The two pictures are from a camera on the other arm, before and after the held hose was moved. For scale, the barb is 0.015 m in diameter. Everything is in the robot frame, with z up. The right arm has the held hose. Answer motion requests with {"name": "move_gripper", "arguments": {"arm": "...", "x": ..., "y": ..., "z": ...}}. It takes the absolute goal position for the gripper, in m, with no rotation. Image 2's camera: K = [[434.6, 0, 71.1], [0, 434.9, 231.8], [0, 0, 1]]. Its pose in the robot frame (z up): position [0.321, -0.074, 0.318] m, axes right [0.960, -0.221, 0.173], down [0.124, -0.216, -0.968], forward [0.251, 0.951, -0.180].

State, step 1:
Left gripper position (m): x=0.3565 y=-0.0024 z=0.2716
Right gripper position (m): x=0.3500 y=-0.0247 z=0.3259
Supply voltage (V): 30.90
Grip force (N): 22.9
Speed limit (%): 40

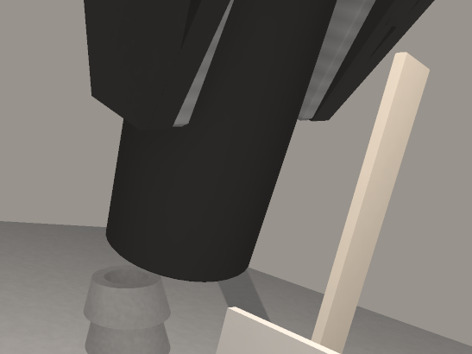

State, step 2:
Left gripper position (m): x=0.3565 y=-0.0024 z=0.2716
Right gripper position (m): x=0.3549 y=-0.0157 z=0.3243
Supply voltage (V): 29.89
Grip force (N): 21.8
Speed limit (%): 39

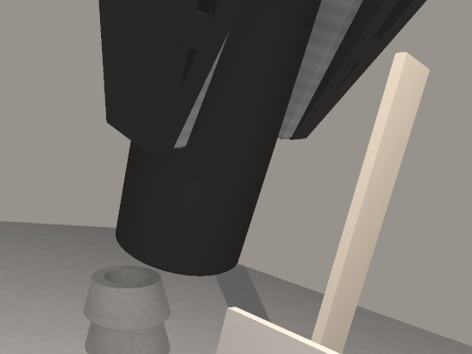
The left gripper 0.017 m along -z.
{"name": "move_gripper", "arguments": {"arm": "left", "x": 0.3565, "y": -0.0024, "z": 0.2546}}

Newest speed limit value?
39%

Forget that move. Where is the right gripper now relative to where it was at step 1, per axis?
x=0.0049 y=0.0090 z=-0.0016
